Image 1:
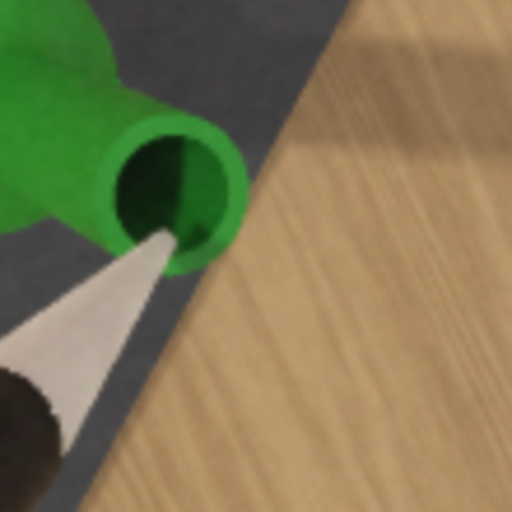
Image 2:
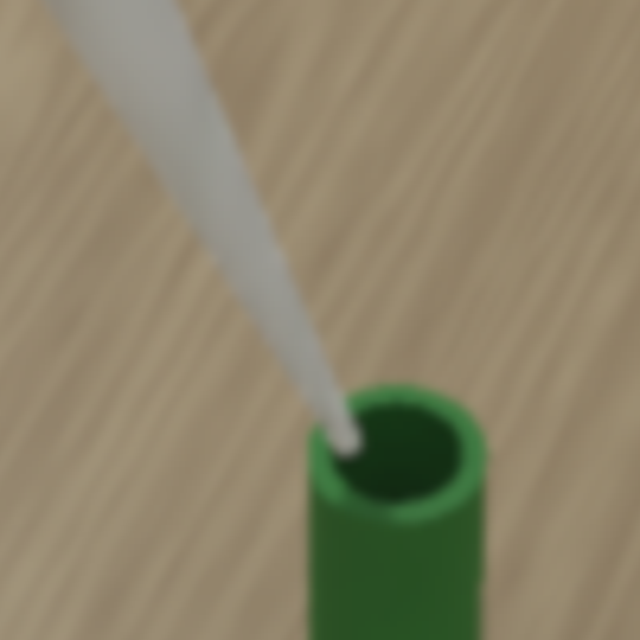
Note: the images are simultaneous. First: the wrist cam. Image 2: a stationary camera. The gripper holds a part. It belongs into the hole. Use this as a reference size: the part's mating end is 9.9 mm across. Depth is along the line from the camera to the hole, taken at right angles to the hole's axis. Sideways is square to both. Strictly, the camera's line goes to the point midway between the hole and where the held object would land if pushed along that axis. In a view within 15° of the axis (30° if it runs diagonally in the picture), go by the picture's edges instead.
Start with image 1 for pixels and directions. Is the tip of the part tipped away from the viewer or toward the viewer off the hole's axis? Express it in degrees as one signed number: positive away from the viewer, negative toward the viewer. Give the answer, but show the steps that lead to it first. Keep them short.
Tip at (164, 241)
30 mm back along its center line: (65, 352)
If it were straight, that would be at (305, 324)
The difference has a component of 166.8 px toward the viewer
At about 12.46 px/mm, that's 166.8 / 12.46 = 13.4 mm
Its back end leans asin(13.4 / 30) = 27° that way, so its tip points away from the viewer
Final answer: 27
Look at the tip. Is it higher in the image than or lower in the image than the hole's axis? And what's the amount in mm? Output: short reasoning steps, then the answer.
Tip at (164, 241), hole at (171, 194)
Gap along the axis ≈ 2.1 mm
Pushed straight in, it lands at (156, 237)
Its miss has a component of 44.5 px toward the bottom of the picture
Scale that way ≈ 11.25 px/mm
Offset = 44.5 / 11.25 = 4.0 mm
Final answer: 4.0 mm lower
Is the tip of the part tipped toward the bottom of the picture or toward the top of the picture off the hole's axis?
Up
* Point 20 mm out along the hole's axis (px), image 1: (260, 241)
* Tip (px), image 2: (349, 447)
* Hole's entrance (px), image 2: (396, 452)
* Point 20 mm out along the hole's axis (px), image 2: (398, 282)
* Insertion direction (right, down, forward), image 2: [0.00, 0.72, 0.70]
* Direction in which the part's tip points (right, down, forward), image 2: [0.44, 0.85, 0.31]
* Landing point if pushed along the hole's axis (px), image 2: (349, 465)
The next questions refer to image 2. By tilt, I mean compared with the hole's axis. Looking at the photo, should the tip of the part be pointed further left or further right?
It should be pointed further left.
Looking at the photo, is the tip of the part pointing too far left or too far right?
It's pointing too far right.
